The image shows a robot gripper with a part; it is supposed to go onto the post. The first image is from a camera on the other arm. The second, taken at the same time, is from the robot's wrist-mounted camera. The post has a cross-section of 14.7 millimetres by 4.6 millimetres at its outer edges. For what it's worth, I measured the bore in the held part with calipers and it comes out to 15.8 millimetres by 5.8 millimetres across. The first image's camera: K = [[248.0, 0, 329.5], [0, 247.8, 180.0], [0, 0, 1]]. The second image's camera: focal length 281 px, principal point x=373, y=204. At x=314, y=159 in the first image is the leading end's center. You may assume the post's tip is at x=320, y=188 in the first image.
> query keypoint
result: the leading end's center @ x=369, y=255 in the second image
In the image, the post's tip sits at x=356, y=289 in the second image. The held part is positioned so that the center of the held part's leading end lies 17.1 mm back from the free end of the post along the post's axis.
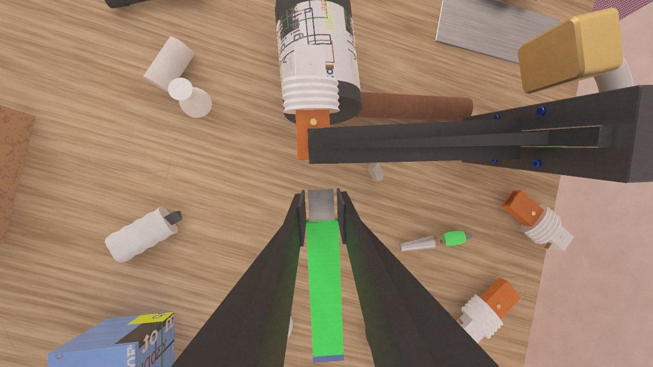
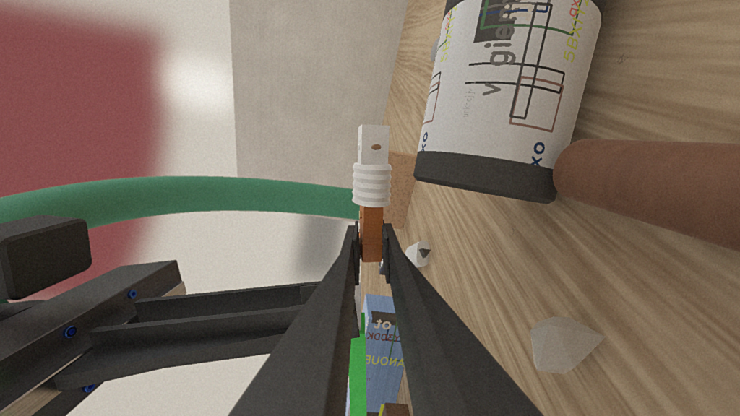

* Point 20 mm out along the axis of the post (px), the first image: x=319, y=154
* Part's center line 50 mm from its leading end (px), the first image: x=310, y=73
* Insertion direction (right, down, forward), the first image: [0.04, 0.99, 0.11]
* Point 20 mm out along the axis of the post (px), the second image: x=355, y=252
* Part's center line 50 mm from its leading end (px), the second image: x=372, y=156
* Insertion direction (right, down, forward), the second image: [0.01, 0.98, 0.19]
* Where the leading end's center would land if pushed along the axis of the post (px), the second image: x=369, y=286
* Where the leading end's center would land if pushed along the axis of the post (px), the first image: x=315, y=187

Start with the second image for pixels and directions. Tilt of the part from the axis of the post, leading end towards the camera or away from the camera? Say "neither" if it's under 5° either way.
neither

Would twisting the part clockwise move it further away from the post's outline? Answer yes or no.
No

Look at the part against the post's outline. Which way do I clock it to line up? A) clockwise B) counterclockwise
A

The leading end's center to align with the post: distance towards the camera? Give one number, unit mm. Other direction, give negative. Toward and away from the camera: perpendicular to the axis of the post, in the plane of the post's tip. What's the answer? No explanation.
3

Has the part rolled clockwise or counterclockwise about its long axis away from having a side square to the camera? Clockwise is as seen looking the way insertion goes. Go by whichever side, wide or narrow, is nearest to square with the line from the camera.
Counterclockwise

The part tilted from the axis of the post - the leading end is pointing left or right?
Left

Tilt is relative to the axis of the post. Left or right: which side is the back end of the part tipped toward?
Right

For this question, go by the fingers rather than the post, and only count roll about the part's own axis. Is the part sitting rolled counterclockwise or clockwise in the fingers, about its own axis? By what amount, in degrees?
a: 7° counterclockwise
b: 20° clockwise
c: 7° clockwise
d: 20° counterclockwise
a
